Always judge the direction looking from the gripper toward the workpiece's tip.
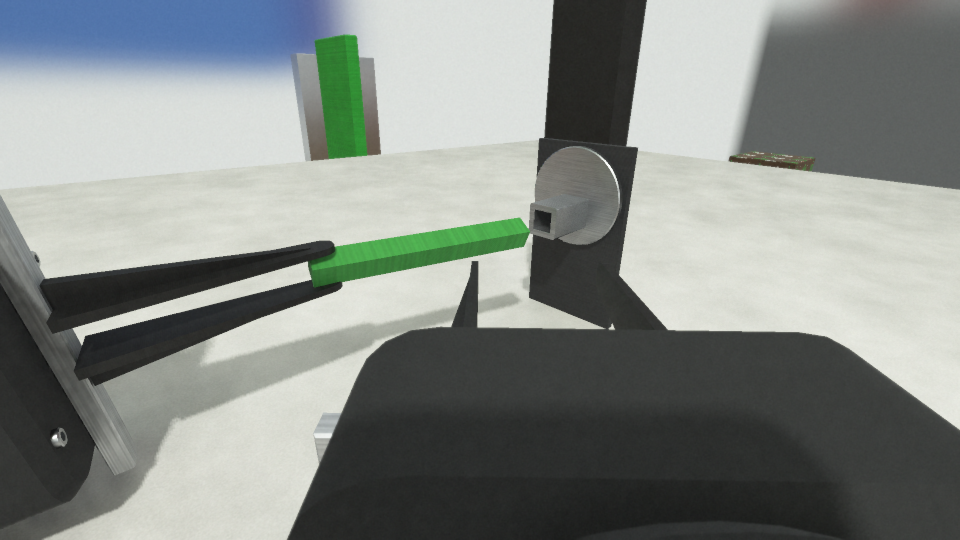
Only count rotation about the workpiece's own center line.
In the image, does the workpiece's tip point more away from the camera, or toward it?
away

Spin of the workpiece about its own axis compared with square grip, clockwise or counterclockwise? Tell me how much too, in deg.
26.4° clockwise

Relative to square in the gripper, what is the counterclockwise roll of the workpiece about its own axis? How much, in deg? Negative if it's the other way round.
-26.4
